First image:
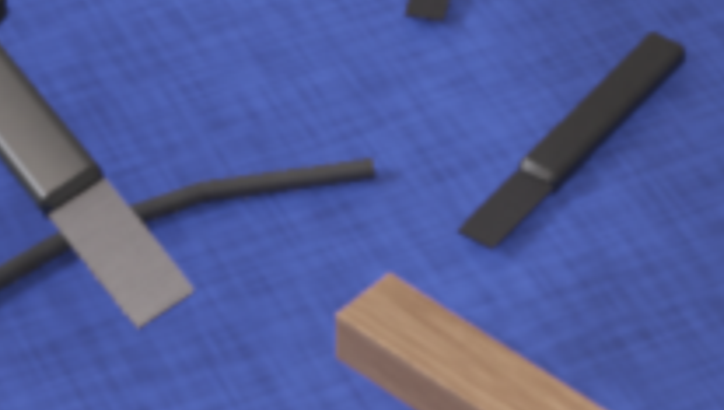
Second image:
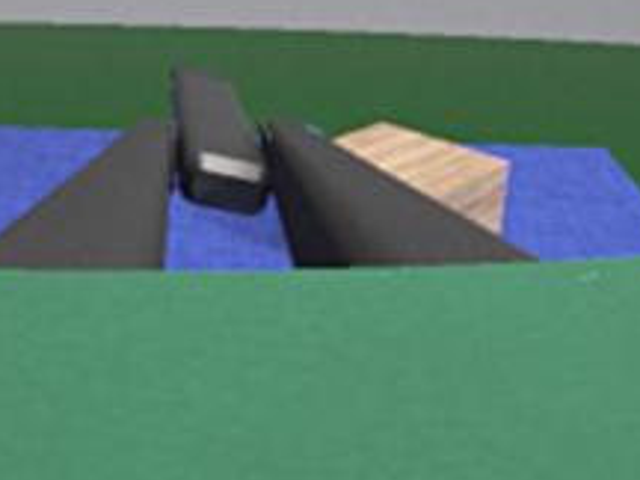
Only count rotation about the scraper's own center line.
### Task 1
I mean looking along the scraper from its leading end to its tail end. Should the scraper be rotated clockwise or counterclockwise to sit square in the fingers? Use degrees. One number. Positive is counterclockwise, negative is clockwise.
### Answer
-14

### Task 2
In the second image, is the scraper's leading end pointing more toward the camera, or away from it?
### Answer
Away

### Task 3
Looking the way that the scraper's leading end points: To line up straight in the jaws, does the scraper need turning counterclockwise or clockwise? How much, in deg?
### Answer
Counterclockwise, 14°
